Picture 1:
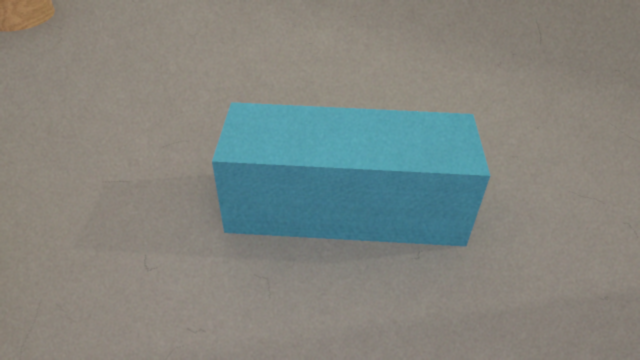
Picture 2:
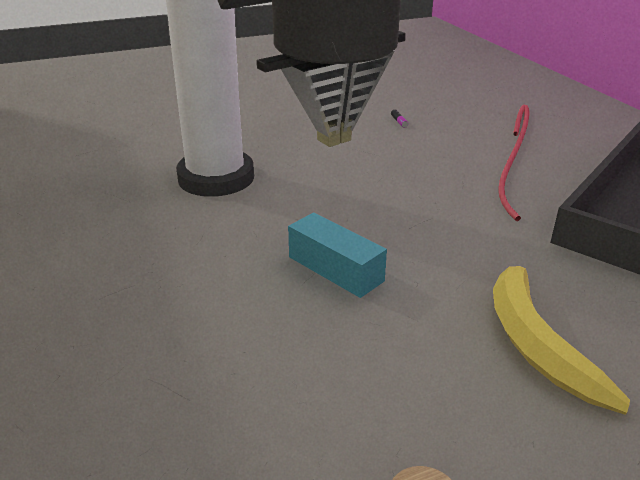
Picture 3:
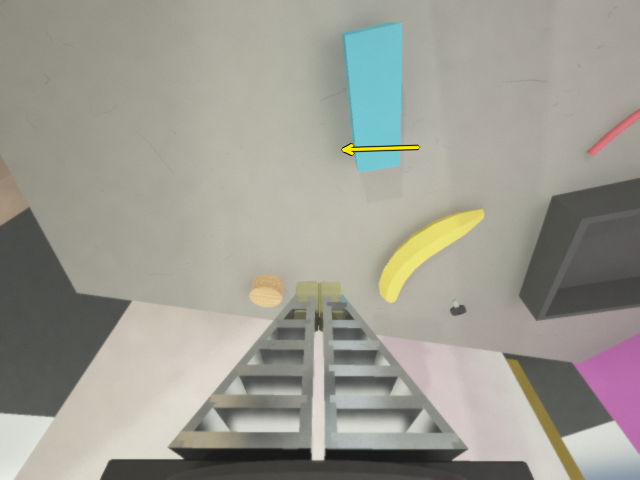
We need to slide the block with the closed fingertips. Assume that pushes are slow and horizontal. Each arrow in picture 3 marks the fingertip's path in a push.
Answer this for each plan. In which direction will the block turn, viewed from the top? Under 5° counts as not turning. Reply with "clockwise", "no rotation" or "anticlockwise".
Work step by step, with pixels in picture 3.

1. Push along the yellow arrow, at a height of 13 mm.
Center of mass: [372, 103]
Path: [417, 147] to [343, 149]
Looking along the push, its line passes 37 mm left of the center of mass.
Pushing on the left turns it clockwise.
Answer: clockwise
